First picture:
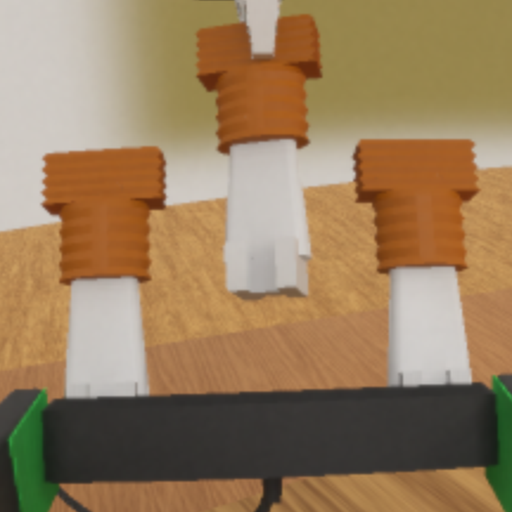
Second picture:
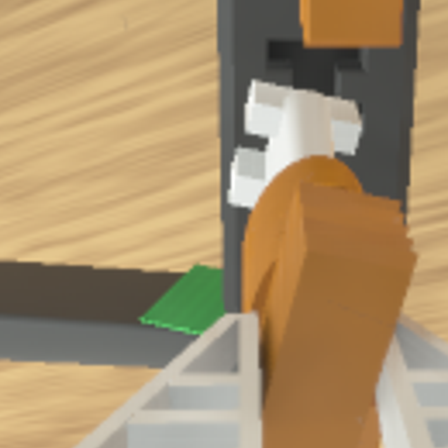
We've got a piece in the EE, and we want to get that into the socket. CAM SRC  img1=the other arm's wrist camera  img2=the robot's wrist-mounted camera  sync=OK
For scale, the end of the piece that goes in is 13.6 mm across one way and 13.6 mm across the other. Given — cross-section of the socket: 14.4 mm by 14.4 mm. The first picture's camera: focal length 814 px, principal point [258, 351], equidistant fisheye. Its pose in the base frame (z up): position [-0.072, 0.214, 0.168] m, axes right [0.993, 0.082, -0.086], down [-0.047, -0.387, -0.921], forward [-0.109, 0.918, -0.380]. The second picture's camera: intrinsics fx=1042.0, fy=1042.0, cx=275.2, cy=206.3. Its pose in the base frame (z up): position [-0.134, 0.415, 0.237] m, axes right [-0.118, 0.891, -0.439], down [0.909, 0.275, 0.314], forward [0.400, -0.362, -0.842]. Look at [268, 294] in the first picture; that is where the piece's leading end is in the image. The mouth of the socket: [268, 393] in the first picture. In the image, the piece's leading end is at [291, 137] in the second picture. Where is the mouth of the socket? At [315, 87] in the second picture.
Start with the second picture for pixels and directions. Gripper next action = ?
Roll the piece 13° counterclockwise, as seen from its tail end. Shift the piece 4 mm right. Then guide it straight in.
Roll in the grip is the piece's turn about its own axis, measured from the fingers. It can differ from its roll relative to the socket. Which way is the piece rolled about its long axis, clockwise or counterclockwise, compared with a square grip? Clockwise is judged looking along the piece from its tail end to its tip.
clockwise
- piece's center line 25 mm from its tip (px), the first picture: [264, 173]
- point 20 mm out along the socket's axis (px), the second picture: [325, 133]
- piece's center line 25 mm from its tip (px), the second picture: [301, 216]
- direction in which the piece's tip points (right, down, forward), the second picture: [-0.03, -0.41, 0.91]
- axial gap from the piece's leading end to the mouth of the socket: 19 mm
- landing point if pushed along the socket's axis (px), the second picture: [285, 92]
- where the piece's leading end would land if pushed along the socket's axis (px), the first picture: [272, 392]
